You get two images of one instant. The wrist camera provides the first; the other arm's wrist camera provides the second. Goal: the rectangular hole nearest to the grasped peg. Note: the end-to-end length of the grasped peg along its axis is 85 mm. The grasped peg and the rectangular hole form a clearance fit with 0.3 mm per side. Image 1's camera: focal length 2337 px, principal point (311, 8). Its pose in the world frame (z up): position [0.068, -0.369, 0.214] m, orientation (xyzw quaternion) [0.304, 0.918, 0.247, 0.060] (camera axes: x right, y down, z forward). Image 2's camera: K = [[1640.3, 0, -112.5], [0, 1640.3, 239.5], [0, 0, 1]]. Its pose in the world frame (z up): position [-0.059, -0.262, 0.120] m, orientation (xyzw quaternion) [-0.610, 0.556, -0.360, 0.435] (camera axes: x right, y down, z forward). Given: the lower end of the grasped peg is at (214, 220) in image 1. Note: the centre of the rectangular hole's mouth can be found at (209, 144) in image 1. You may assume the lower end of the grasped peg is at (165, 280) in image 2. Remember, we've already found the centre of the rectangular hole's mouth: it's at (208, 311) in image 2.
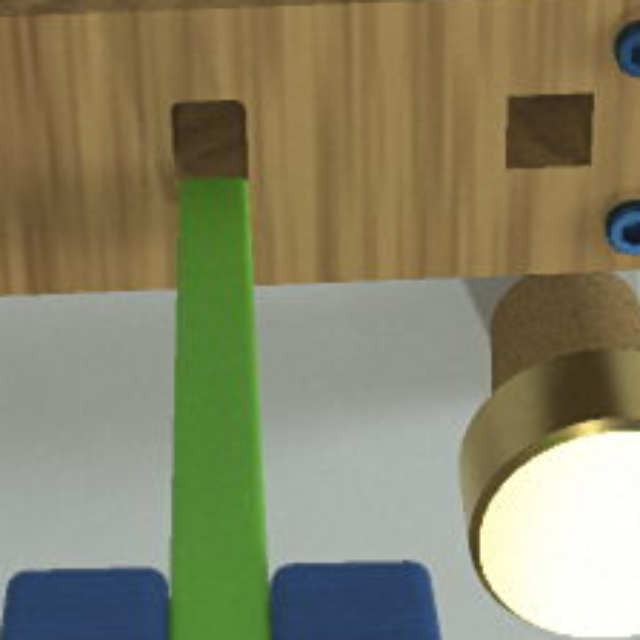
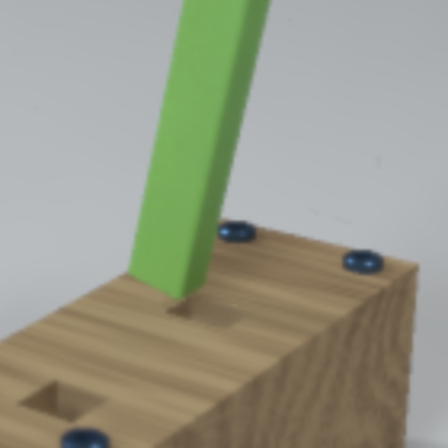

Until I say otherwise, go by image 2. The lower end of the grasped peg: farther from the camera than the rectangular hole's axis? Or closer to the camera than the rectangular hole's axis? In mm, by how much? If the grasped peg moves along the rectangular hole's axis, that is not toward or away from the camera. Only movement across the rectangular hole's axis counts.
3.2 mm farther

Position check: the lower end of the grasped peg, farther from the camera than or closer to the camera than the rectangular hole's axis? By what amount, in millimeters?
3.2 mm farther

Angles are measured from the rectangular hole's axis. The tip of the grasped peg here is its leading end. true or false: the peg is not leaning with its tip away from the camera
false

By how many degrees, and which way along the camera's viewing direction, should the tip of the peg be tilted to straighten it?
7° toward the camera

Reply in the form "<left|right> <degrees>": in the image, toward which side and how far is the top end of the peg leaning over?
right 10

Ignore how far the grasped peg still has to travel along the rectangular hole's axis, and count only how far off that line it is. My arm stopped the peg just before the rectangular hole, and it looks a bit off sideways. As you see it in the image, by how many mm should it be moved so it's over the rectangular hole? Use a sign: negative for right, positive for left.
-5.6 mm

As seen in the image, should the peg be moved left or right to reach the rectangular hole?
Right
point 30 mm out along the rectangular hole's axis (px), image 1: (210, 345)
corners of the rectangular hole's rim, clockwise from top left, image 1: (169, 103), (244, 100), (248, 185), (174, 188)
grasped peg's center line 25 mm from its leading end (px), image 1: (215, 338)
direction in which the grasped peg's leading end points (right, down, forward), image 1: [-0.05, -0.30, 0.95]
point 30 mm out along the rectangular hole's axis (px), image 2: (215, 88)
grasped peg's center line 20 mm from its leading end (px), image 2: (195, 144)
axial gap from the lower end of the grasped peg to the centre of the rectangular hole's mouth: 2.9 mm
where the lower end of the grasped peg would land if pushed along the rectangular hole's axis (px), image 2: (165, 300)
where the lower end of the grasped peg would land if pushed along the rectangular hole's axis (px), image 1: (214, 203)
